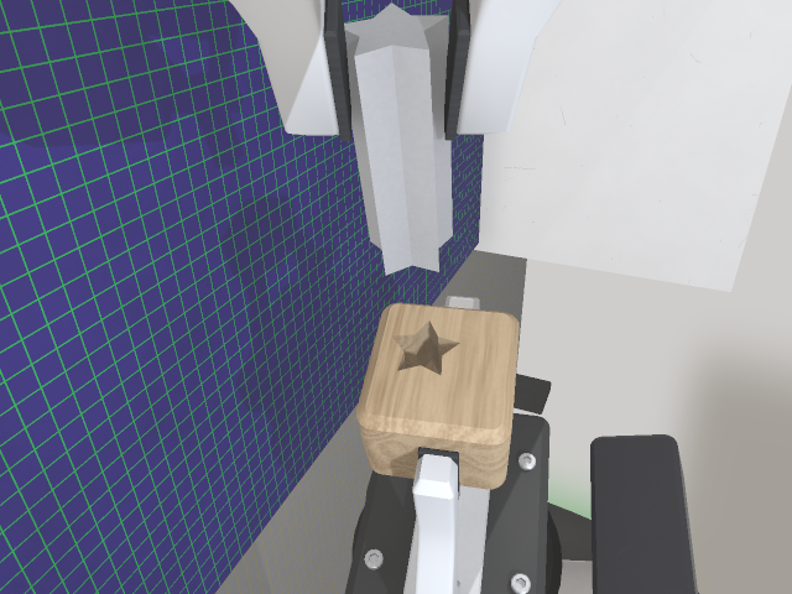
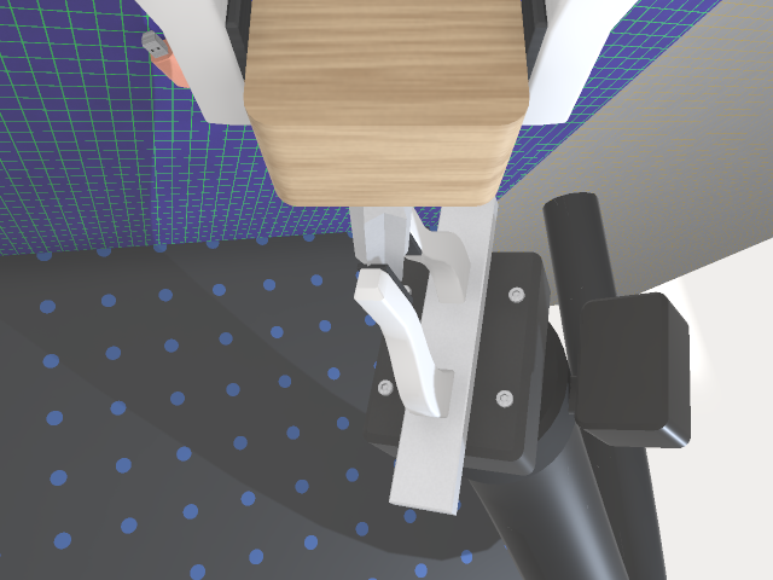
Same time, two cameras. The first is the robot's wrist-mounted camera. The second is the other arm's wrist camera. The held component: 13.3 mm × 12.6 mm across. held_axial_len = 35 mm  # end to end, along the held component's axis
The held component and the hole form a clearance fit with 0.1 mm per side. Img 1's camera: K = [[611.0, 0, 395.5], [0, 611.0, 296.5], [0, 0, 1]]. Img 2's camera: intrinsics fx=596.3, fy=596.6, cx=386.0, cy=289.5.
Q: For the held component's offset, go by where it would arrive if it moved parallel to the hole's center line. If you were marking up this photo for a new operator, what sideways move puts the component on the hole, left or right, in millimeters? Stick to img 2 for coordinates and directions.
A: Left, 1.6 mm
